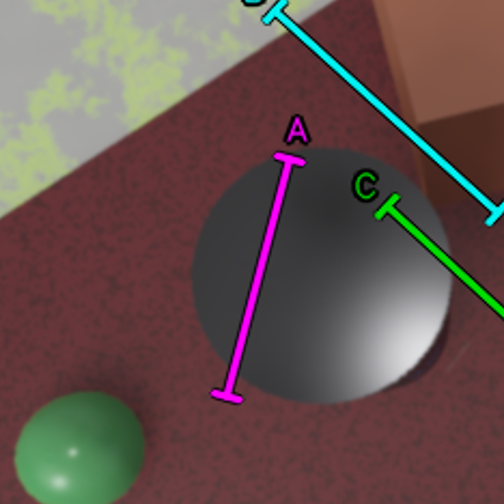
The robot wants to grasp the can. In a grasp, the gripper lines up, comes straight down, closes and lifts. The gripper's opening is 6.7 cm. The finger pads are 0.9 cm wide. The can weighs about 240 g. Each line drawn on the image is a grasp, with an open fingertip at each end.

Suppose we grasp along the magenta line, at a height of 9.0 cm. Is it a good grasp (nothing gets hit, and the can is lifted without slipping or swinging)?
No.
